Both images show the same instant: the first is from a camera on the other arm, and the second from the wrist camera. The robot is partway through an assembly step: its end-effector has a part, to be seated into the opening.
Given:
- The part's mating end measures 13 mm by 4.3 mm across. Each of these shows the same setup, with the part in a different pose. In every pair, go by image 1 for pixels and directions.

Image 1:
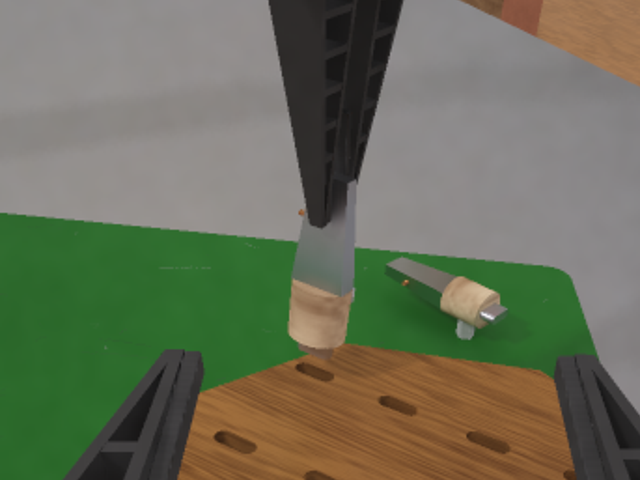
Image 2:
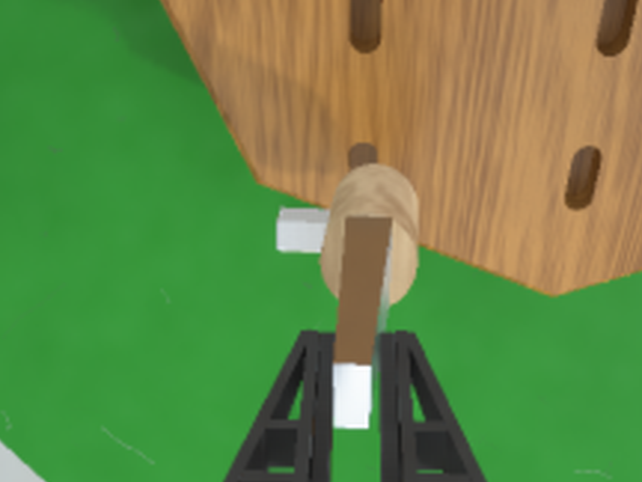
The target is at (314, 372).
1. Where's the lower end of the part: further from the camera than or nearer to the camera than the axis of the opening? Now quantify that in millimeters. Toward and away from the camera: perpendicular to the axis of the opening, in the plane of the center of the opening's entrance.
3.1 mm nearer

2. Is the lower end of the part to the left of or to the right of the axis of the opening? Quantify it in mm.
0.5 mm left

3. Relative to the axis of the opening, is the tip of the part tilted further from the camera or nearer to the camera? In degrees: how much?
2 degrees nearer

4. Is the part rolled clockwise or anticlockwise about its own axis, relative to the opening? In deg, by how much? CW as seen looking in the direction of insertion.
0 degrees

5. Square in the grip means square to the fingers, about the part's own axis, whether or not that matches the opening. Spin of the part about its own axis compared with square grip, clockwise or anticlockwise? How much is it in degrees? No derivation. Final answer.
0 degrees

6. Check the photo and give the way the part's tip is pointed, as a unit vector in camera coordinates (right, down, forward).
[-0.13, 0.81, 0.57]

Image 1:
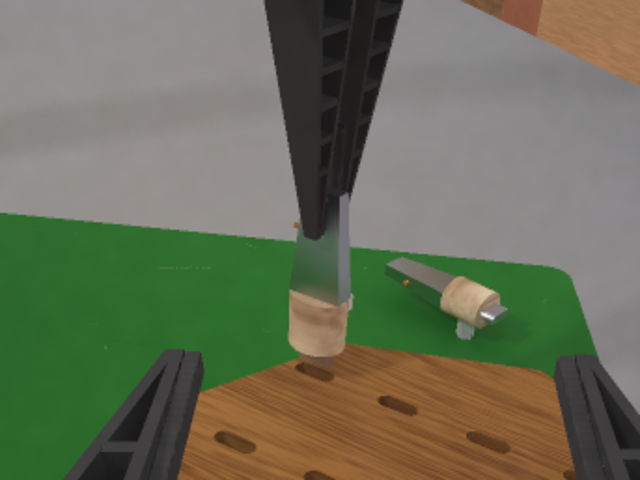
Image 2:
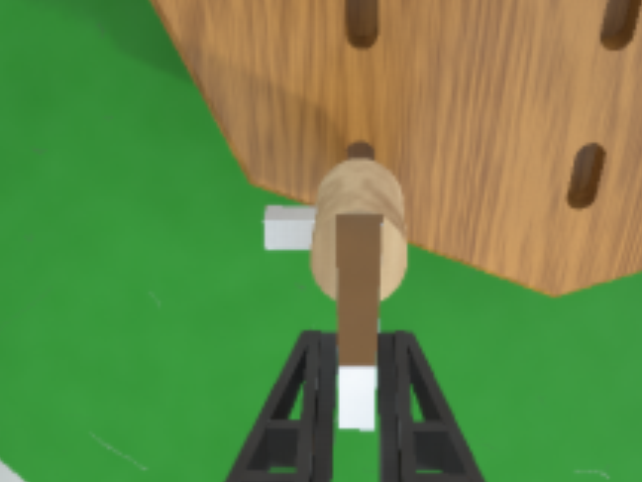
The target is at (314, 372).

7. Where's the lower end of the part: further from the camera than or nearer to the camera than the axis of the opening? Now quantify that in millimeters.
0.0 mm

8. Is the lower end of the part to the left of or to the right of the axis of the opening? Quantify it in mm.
0.0 mm

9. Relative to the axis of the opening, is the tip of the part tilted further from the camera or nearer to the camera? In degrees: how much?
0 degrees

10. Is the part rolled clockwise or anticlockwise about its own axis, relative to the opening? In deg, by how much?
0 degrees

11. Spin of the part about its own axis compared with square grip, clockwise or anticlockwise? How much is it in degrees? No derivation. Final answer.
0 degrees

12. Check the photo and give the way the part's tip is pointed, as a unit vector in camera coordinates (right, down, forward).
[-0.09, 0.80, 0.60]

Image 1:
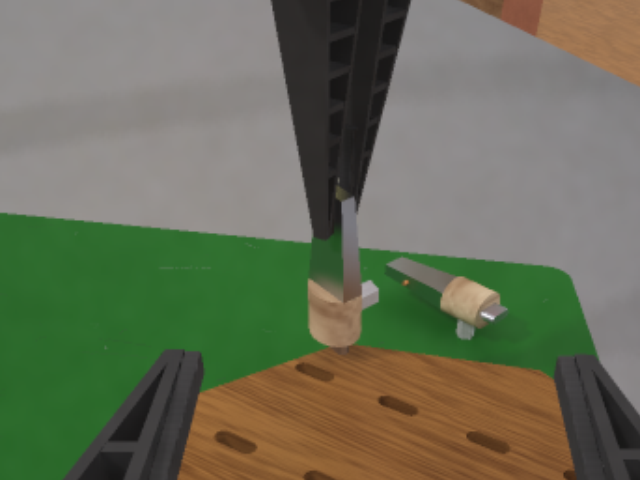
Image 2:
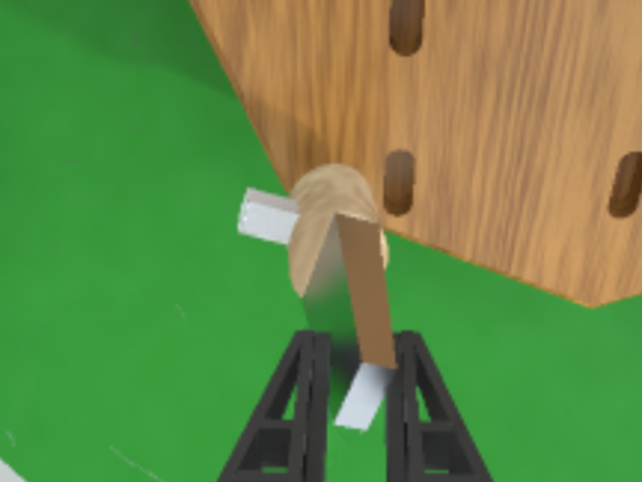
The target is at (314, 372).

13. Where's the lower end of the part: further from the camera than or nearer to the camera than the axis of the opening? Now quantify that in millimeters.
13.2 mm further

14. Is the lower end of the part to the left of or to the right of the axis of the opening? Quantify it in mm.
6.4 mm right

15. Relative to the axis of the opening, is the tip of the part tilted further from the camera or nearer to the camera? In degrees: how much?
7 degrees further

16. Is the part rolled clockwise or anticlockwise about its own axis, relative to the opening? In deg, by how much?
20 degrees clockwise

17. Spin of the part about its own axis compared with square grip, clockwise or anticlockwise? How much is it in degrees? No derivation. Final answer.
20 degrees clockwise

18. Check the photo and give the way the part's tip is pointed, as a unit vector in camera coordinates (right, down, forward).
[-0.03, 0.73, 0.69]

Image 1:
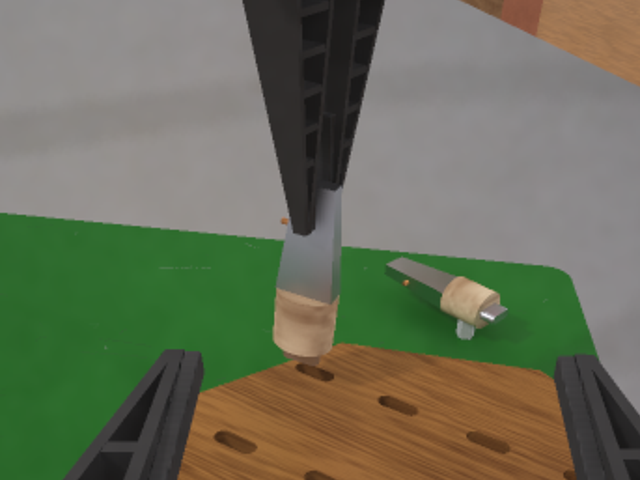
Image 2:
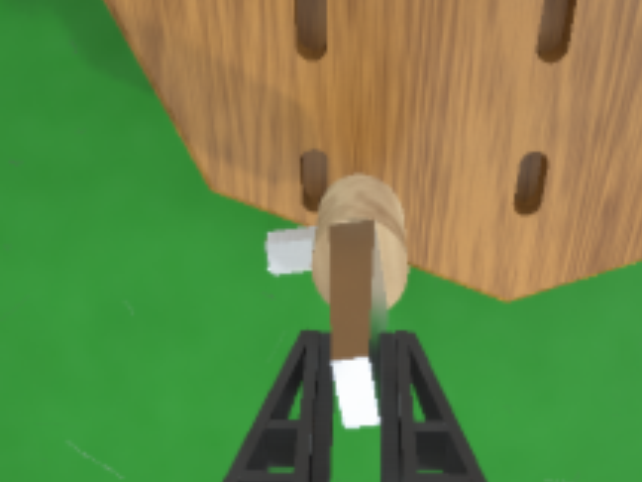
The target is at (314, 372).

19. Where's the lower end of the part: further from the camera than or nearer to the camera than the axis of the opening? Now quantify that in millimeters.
8.8 mm nearer

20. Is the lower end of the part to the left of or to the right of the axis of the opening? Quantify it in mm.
4.8 mm left

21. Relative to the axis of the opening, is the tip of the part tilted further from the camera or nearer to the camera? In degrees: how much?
1 degree further

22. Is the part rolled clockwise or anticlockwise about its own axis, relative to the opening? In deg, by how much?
9 degrees anticlockwise

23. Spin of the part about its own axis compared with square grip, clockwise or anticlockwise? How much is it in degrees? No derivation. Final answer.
9 degrees anticlockwise

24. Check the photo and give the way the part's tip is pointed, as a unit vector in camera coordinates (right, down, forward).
[-0.13, 0.78, 0.61]

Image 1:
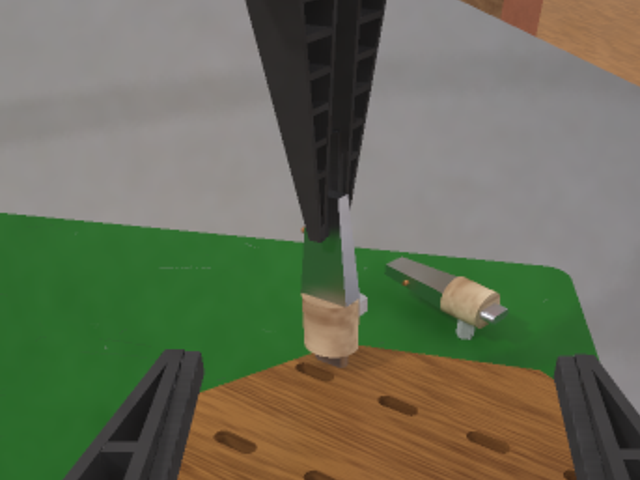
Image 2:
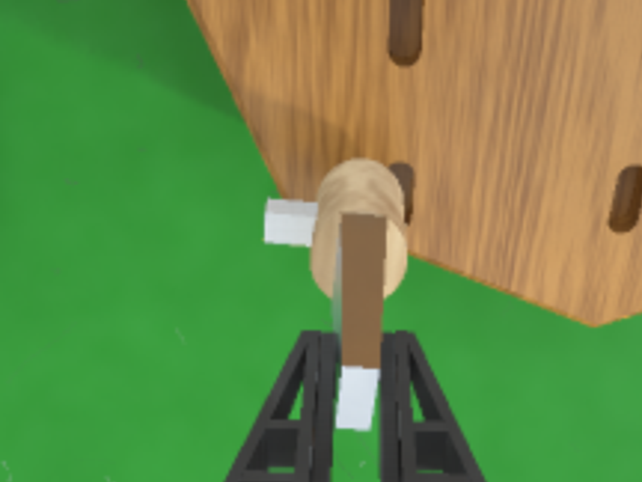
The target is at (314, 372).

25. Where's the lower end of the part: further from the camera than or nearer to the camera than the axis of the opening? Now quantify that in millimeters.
5.8 mm further

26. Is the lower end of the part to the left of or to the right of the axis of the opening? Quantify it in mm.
5.7 mm right

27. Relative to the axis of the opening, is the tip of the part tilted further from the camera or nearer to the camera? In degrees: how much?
2 degrees nearer

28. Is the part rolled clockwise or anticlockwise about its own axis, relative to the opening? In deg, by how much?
5 degrees clockwise

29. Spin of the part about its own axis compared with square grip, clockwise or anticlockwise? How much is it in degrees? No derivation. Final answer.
5 degrees clockwise

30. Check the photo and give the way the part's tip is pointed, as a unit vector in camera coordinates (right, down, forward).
[0.00, 0.82, 0.57]

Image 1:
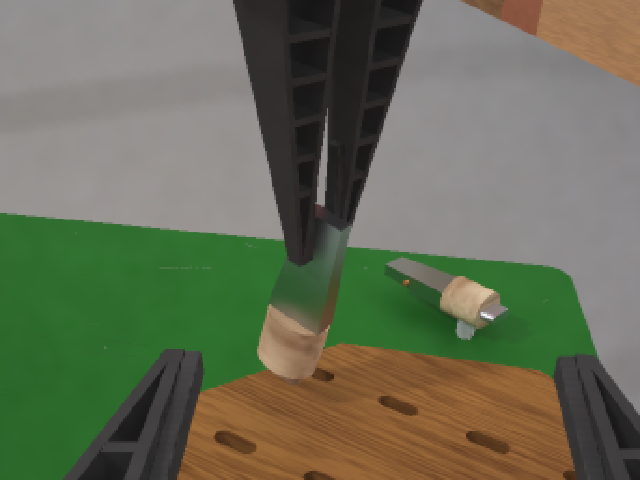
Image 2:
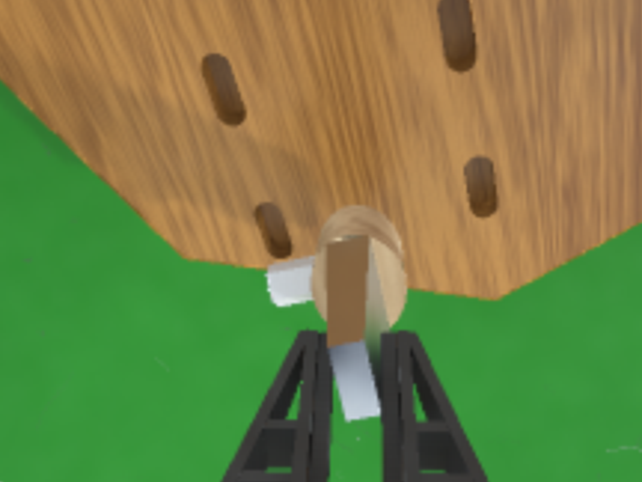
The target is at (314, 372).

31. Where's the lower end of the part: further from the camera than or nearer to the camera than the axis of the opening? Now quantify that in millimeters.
16.5 mm nearer

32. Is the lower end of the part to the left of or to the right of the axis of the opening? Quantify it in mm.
10.5 mm left

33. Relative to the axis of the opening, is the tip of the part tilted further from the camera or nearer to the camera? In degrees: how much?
10 degrees further

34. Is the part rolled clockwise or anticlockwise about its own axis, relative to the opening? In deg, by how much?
1 degree clockwise

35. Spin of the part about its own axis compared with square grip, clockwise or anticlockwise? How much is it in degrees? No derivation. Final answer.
13 degrees anticlockwise

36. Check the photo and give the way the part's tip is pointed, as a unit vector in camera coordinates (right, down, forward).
[-0.27, 0.66, 0.70]
